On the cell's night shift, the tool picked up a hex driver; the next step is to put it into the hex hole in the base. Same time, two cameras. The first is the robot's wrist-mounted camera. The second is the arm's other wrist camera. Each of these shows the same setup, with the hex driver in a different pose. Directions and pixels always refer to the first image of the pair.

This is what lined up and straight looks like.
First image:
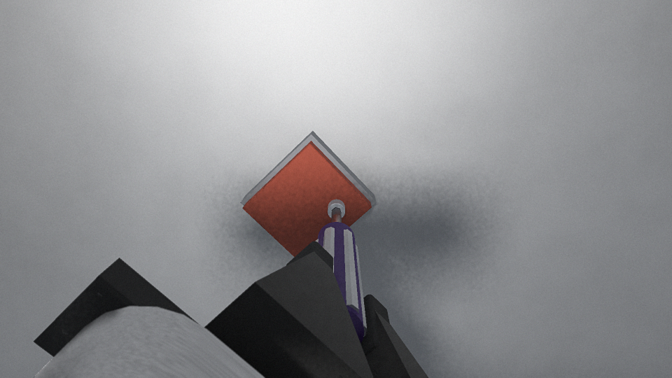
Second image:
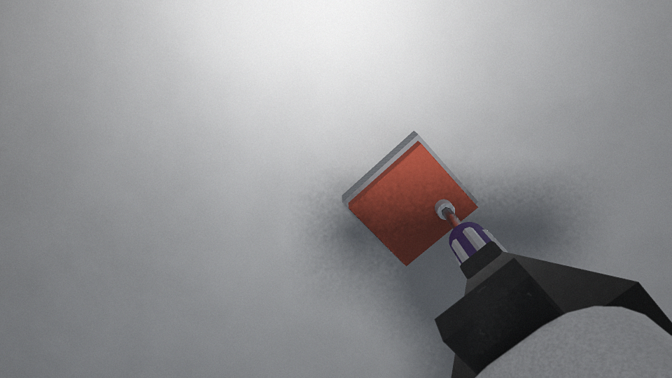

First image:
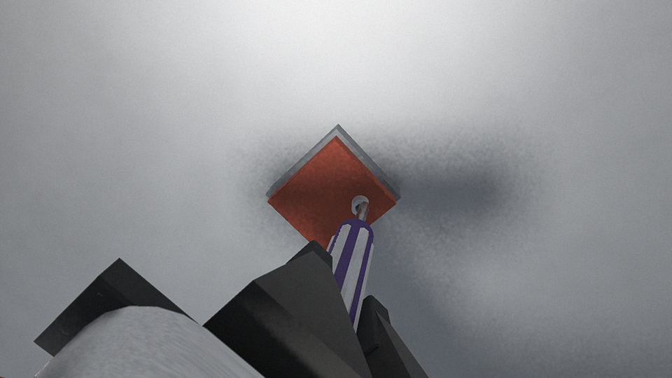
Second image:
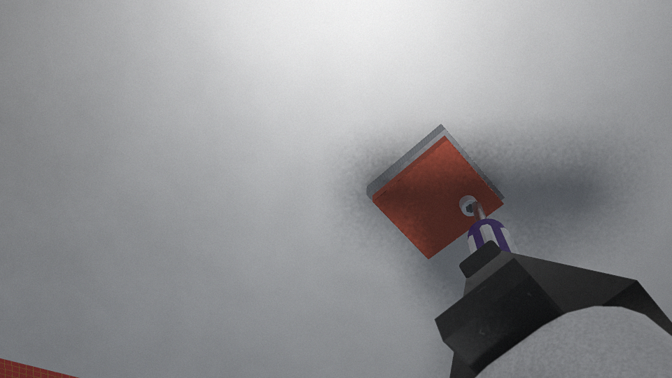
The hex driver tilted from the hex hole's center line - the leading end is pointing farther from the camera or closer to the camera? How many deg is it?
Farther, 1°
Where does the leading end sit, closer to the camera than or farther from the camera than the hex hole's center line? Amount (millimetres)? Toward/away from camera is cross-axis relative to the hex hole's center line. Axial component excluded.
Closer, 1.9 mm
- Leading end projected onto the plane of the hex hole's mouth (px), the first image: (364, 205)

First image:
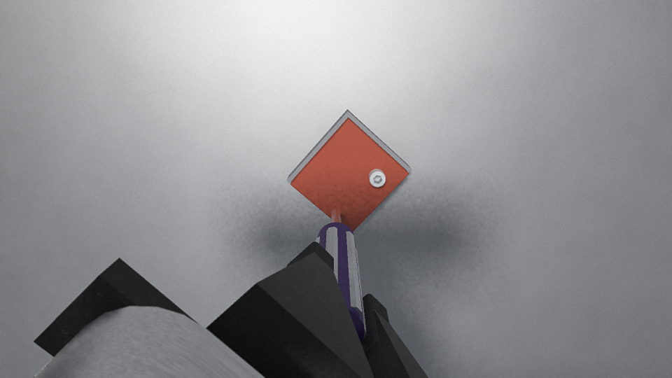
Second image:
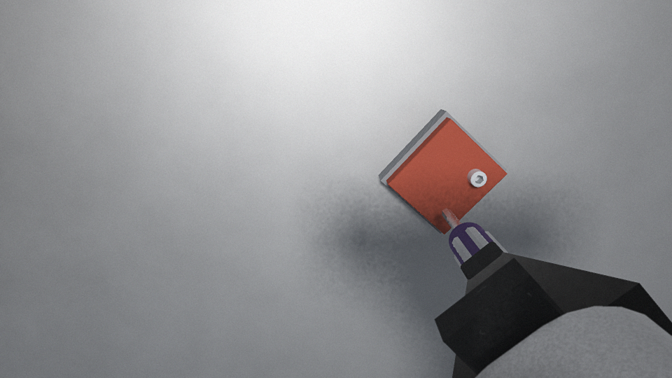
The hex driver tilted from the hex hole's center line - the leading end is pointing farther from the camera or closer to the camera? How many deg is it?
0°
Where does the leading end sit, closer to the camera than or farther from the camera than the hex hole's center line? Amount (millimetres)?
Farther, 6.7 mm
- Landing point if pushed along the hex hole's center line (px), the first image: (336, 199)
